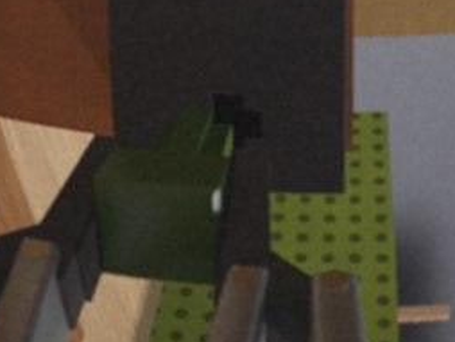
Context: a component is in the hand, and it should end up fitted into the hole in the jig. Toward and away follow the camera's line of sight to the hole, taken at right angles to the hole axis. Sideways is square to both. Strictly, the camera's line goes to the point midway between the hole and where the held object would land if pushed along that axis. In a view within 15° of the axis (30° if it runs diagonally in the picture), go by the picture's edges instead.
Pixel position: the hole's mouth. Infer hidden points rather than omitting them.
(227, 123)

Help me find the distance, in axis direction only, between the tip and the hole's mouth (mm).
14.5 mm

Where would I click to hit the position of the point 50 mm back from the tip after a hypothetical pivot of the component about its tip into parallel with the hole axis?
(151, 220)

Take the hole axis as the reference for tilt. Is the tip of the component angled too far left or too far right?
Too far left

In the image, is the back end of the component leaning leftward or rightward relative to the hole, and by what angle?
Rightward, 2.3°

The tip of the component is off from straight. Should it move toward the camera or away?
toward

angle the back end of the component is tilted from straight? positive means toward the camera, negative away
+3.7°

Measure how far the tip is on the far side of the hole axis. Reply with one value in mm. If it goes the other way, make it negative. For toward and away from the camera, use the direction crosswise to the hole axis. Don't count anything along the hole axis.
-0.2

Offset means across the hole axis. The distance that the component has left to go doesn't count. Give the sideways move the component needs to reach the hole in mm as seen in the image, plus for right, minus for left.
+5.6 mm

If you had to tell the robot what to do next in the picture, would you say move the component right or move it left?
I'd say move it right.
